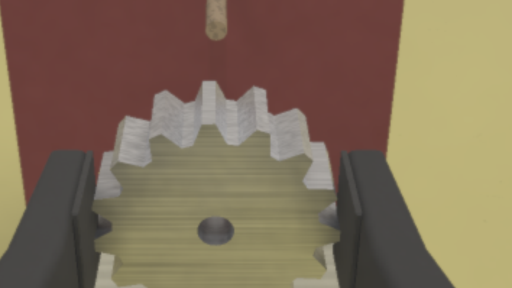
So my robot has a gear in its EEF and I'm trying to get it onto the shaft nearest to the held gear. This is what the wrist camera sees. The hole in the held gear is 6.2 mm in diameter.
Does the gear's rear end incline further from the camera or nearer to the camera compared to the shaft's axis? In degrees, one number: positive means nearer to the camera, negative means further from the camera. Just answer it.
0.0

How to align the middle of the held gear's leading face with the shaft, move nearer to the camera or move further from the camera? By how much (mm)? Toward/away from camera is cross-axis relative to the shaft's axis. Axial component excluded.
0 mm

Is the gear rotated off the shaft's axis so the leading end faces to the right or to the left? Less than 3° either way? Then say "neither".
neither

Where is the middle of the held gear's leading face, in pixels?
(215, 182)

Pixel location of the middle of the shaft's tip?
(216, 30)

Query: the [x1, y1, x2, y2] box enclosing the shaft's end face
[205, 21, 226, 40]

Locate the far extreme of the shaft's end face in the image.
(216, 40)

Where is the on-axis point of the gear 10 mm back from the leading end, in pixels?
(215, 216)

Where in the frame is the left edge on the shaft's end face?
(205, 30)

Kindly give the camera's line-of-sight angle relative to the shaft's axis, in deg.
25.1°

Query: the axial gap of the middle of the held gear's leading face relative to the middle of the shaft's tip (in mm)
65 mm

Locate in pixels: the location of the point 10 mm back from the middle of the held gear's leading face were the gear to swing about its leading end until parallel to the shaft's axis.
(215, 216)

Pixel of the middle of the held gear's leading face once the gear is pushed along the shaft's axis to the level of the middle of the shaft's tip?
(216, 30)

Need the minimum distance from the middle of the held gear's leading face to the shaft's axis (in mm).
0 mm
